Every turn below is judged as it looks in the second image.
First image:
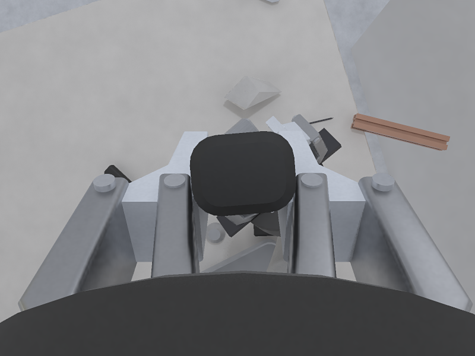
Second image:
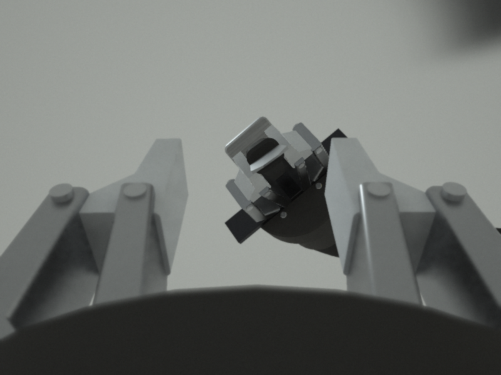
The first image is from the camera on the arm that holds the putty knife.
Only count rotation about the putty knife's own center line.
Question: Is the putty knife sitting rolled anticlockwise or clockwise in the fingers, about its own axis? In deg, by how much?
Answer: clockwise, 5°
